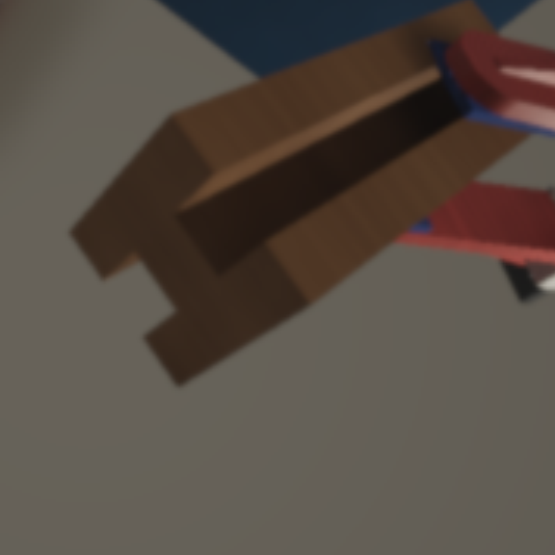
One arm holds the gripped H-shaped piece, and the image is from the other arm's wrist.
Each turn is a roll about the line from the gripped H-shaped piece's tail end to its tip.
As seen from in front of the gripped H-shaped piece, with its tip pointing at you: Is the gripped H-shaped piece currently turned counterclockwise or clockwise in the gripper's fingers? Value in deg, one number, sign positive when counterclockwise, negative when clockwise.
-4
